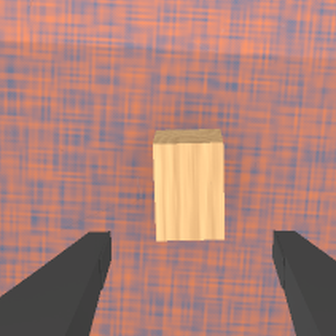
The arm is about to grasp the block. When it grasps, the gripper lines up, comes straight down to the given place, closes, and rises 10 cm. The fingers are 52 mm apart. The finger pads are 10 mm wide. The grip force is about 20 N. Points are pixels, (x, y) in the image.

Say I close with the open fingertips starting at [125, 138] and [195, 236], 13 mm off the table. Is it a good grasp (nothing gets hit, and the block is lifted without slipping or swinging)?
No
